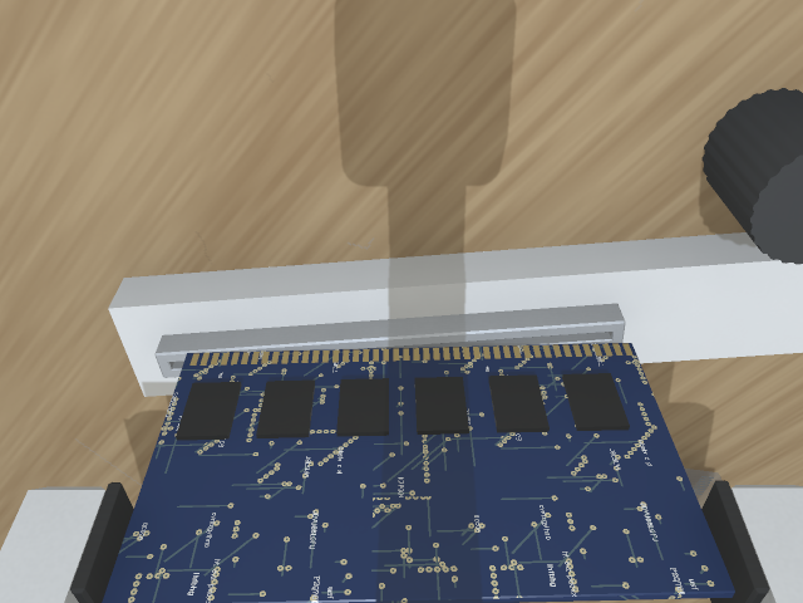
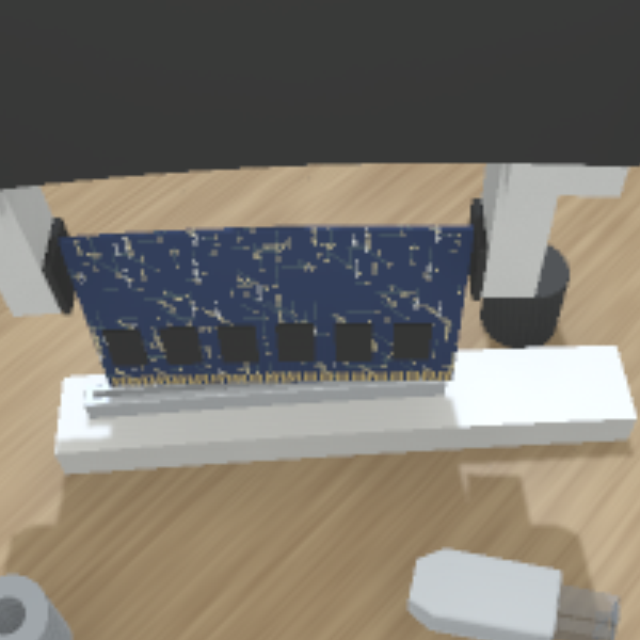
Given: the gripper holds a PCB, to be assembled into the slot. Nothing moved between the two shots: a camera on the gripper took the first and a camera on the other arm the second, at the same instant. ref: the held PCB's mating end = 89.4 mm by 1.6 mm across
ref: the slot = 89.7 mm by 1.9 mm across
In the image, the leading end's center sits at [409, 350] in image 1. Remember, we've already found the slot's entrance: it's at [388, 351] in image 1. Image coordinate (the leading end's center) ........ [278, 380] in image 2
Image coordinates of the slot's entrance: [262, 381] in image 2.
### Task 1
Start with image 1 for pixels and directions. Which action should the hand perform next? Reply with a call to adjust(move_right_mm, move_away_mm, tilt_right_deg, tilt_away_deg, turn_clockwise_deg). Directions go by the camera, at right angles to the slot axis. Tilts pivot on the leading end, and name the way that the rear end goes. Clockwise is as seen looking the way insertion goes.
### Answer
adjust(-4.2, 0.3, 0, 0, -3)
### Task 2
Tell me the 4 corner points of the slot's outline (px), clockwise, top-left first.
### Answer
[177, 362], [603, 332], [602, 340], [180, 369]
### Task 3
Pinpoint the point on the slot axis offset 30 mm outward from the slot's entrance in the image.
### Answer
[388, 468]
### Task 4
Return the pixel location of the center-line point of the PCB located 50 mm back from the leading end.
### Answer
[417, 575]
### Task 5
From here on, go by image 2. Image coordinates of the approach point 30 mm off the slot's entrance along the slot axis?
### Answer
[252, 305]
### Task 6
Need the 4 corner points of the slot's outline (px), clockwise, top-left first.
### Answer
[100, 391], [428, 369], [428, 375], [99, 397]
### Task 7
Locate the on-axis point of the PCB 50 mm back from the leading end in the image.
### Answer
[263, 242]
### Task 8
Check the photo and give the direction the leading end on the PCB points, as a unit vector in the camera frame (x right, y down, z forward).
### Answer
[0.00, 0.47, 0.88]
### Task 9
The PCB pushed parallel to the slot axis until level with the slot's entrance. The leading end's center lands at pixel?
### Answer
[278, 380]
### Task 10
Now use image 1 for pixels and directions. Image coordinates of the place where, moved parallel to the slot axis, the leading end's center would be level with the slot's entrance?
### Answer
[409, 349]
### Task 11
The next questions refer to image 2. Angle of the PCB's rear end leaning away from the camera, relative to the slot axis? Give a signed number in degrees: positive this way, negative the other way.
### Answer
0.0
